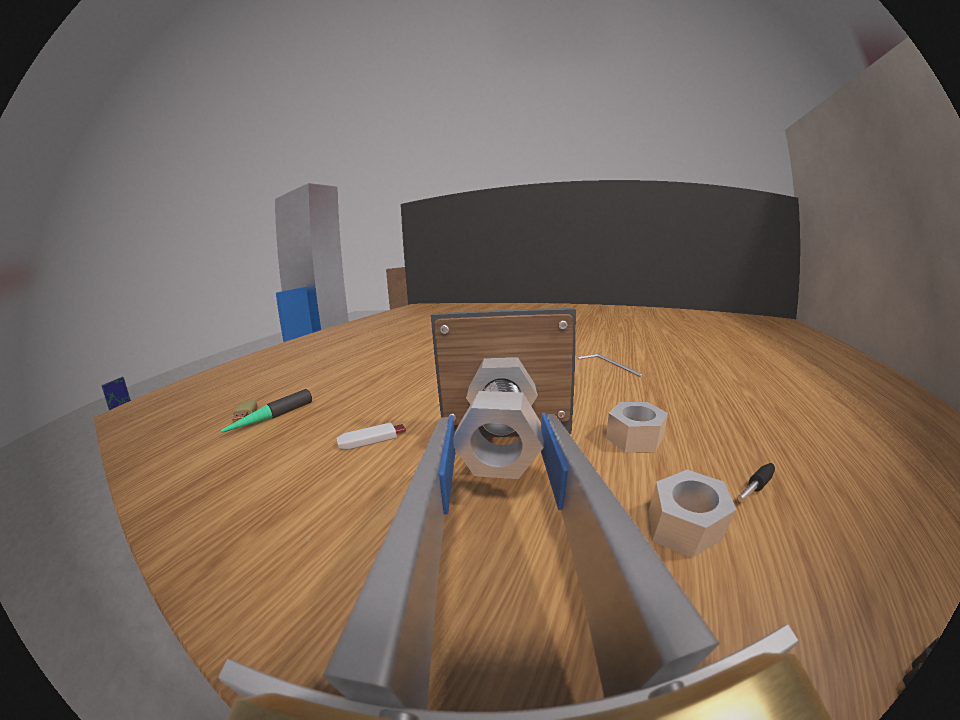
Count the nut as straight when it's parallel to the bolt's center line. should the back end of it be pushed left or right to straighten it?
right
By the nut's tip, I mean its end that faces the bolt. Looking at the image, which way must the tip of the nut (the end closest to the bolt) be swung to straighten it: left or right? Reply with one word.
left
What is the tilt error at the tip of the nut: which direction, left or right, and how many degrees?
Right, 6°
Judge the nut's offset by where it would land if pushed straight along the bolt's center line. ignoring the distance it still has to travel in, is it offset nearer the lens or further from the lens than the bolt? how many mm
further from the lens, 1.0 mm
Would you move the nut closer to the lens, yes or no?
Yes
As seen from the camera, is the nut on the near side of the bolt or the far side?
far
